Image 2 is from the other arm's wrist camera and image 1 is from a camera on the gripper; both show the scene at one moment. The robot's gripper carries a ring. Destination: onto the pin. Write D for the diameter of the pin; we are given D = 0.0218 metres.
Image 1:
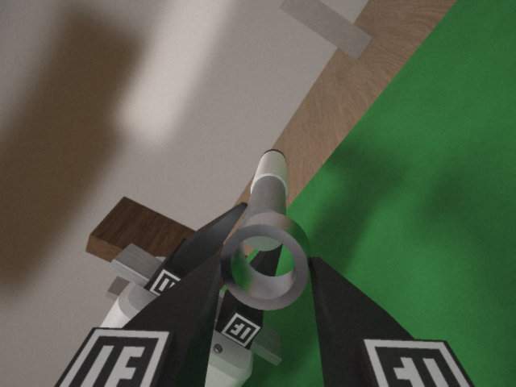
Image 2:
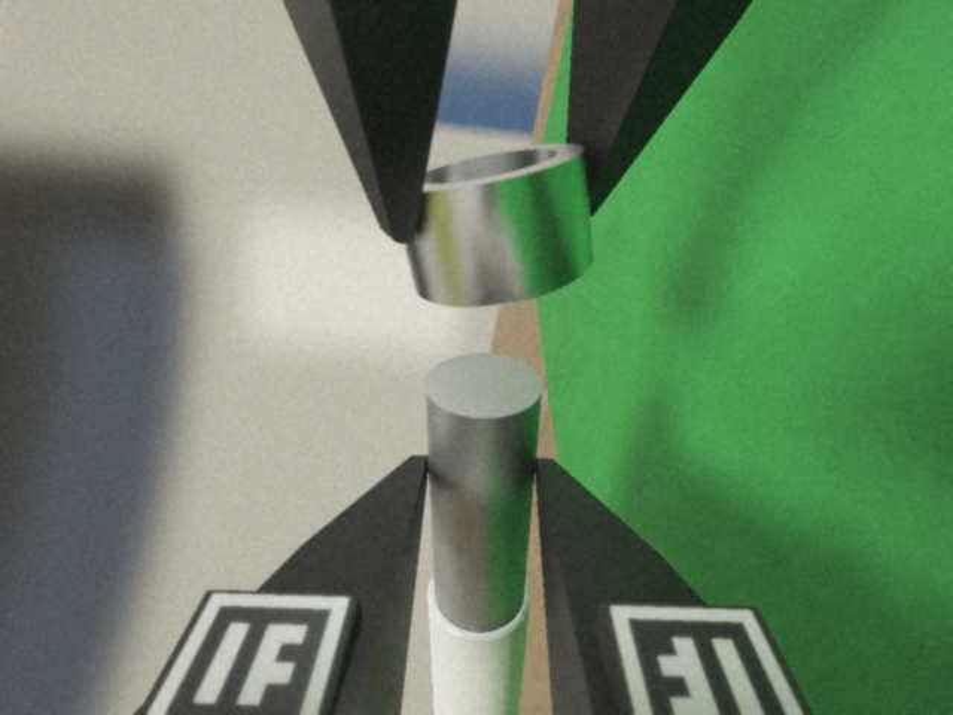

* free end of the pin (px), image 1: (263, 230)
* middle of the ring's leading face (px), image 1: (271, 249)
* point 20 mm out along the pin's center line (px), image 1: (260, 251)
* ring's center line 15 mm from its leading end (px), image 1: (263, 265)
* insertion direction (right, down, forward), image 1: [0.09, -0.30, 0.95]
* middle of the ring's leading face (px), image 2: (502, 270)
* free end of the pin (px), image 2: (483, 382)
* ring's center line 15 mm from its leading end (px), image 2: (487, 181)
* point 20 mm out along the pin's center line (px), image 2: (485, 281)
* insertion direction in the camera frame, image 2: [-0.01, 0.86, 0.50]
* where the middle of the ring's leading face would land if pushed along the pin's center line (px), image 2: (498, 372)
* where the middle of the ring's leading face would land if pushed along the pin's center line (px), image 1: (272, 227)

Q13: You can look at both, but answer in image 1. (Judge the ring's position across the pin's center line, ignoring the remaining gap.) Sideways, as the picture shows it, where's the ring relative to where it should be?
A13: Too far right

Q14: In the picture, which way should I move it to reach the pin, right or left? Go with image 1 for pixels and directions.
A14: left

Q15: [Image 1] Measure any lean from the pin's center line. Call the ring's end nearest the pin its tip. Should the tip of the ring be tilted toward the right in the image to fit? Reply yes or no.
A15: no

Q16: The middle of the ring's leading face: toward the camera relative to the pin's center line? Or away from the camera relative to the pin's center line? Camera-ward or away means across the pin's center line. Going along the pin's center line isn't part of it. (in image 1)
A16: toward

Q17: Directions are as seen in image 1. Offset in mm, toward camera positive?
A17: 2 mm

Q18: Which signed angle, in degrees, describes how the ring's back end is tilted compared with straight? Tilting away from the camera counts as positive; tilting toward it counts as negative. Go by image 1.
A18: -7°

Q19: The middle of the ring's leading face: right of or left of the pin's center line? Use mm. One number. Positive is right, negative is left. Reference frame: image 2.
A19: 3

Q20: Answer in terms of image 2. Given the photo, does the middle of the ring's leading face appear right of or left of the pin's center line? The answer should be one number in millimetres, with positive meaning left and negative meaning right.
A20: -3
